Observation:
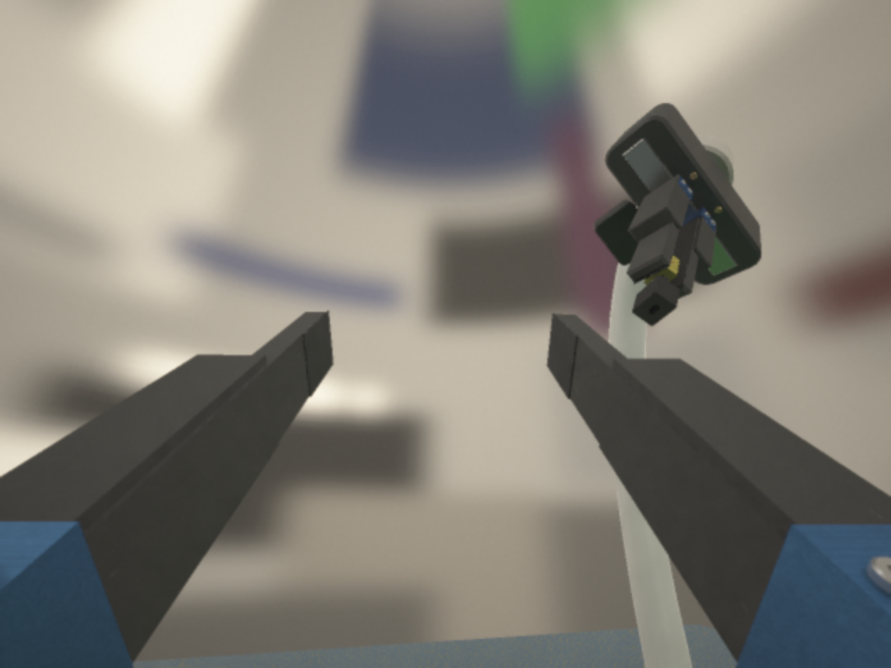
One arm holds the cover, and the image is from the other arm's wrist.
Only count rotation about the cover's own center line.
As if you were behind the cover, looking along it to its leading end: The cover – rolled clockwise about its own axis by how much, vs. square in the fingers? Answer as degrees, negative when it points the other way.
16
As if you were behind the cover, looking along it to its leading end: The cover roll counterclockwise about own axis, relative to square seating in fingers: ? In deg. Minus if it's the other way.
-16
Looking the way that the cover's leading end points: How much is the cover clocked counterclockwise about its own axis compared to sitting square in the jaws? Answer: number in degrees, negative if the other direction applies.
-16
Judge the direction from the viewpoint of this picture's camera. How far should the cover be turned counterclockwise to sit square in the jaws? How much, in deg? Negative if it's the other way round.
-16
